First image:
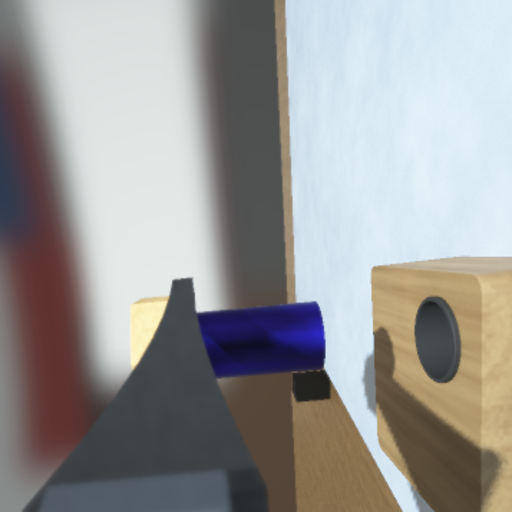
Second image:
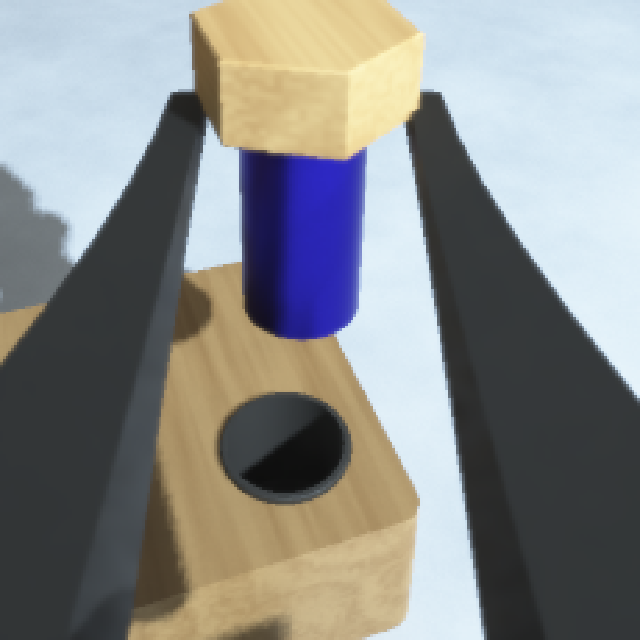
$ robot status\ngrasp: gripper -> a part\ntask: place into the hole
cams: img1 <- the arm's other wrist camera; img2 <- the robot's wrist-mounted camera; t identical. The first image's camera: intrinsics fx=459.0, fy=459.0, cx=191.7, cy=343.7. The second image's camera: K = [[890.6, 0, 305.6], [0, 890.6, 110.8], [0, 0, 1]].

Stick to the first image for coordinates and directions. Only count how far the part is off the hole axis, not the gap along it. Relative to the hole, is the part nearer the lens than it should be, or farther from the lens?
Farther
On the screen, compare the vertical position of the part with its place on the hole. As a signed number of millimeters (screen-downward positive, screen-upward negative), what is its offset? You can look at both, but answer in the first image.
-5.6 mm
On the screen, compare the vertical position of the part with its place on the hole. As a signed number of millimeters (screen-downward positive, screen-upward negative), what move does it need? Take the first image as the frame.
+5.6 mm
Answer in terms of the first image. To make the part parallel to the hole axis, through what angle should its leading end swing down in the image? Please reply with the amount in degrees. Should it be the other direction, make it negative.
-1
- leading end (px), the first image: [317, 335]
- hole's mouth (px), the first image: [432, 339]
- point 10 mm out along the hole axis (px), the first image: [403, 343]
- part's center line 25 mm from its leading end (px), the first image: [247, 341]
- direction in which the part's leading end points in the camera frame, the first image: [0.99, -0.09, -0.08]
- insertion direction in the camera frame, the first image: [0.99, -0.10, -0.07]
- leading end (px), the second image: [301, 299]
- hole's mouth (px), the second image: [285, 441]
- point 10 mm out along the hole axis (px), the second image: [285, 411]
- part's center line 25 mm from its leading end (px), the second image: [302, 201]
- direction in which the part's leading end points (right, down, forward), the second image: [-0.01, 0.87, 0.49]
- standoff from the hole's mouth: 38.0 mm
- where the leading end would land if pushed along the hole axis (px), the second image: [300, 423]
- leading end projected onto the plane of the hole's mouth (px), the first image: [427, 324]
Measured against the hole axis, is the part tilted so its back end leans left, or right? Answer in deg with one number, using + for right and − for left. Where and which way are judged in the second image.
1
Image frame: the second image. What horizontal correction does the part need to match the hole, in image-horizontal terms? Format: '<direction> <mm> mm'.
left 3.5 mm
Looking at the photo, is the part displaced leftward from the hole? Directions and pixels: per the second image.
No
